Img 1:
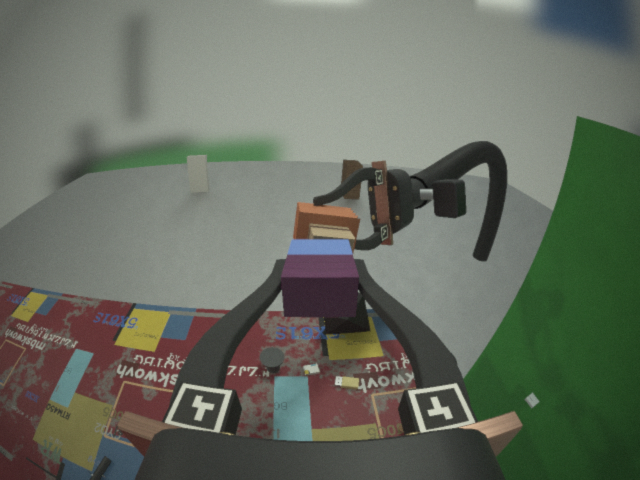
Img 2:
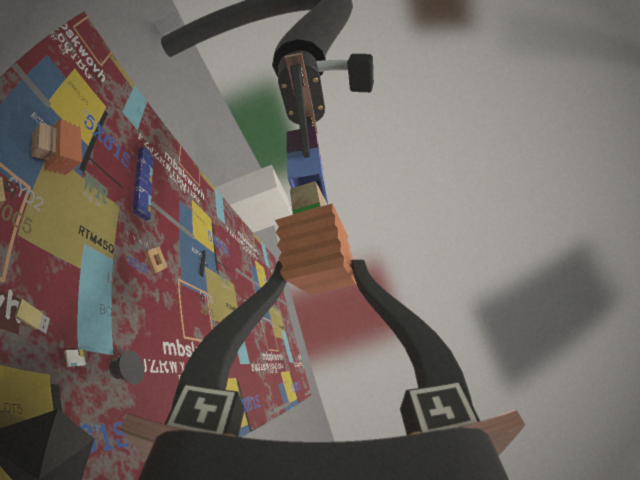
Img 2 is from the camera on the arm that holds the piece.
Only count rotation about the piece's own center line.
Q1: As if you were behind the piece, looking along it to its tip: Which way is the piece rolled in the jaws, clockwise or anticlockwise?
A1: Anticlockwise

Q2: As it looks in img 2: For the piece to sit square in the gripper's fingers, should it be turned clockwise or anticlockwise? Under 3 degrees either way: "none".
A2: Clockwise

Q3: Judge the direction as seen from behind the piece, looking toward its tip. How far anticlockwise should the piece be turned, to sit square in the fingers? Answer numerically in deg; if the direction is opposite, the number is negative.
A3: -15
